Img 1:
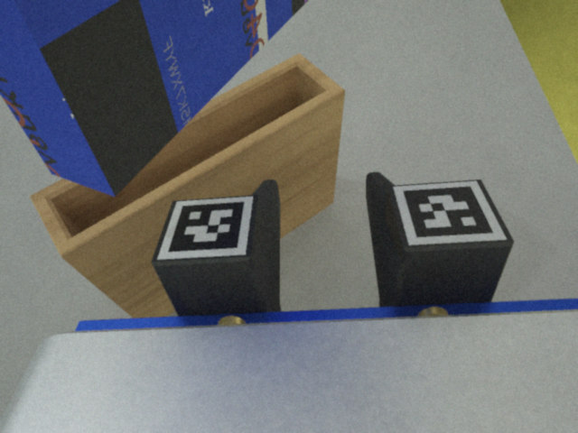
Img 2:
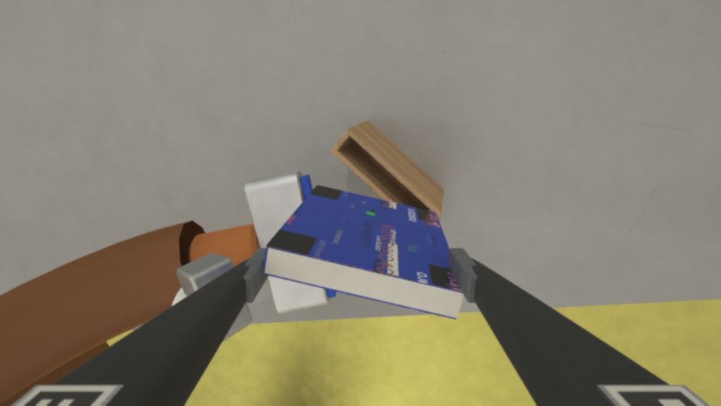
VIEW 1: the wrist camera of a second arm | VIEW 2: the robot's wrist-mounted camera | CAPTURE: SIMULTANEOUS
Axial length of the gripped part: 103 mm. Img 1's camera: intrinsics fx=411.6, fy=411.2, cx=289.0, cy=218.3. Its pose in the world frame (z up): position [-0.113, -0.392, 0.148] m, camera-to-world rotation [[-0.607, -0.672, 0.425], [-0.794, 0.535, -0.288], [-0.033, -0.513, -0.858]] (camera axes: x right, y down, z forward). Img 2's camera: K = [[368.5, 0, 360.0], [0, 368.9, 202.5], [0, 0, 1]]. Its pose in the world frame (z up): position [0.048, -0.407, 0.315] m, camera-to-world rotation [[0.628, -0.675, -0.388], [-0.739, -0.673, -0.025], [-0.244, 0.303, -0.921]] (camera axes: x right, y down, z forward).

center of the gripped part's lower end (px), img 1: (213, 65)
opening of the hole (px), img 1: (198, 138)
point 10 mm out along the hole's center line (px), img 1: (189, 112)
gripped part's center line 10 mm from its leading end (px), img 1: (204, 17)
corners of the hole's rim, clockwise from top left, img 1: (48, 197), (297, 63), (326, 88), (70, 235)
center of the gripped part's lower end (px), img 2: (374, 207)
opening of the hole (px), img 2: (384, 181)
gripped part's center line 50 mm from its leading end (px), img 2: (369, 234)
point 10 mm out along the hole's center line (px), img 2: (382, 185)
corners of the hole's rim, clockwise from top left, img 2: (349, 136), (433, 213), (419, 226), (337, 150)
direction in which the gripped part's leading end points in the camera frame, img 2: [0.08, -0.28, 0.96]
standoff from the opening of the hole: 27 mm
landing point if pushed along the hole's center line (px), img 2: (382, 195)
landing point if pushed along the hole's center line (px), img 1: (232, 149)

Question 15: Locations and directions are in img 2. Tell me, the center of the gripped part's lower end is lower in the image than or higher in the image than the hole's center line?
lower

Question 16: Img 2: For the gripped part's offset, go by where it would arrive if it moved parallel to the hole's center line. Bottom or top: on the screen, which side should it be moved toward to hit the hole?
top

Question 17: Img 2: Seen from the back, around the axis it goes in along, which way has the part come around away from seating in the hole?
Counterclockwise

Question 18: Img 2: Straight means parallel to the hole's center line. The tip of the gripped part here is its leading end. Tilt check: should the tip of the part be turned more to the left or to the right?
right

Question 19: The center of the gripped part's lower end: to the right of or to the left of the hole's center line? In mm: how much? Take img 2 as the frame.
left, 2 mm

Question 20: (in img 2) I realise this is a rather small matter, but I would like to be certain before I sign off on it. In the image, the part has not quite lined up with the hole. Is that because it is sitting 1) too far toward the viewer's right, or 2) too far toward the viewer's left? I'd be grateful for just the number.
2

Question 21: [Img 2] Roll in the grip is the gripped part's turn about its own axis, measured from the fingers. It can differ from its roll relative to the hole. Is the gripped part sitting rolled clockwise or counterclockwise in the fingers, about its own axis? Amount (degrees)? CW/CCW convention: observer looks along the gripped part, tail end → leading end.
clockwise, 12°

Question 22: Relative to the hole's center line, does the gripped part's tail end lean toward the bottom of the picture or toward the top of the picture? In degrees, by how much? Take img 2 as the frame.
up, 2°

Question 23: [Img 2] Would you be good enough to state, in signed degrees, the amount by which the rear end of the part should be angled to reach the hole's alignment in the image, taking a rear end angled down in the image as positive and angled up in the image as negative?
+2°

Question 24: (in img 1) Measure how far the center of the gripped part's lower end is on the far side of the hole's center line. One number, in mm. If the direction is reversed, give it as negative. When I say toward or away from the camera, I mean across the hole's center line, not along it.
-7

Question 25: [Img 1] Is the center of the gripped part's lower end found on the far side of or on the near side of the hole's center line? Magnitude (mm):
near side, 7 mm

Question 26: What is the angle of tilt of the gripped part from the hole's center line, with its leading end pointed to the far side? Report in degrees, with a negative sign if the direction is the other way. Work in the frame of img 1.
-9

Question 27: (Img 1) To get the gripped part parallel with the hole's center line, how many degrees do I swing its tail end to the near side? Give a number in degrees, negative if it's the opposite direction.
9

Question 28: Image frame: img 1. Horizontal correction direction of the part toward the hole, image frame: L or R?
L

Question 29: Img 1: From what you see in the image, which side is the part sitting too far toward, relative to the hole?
The right
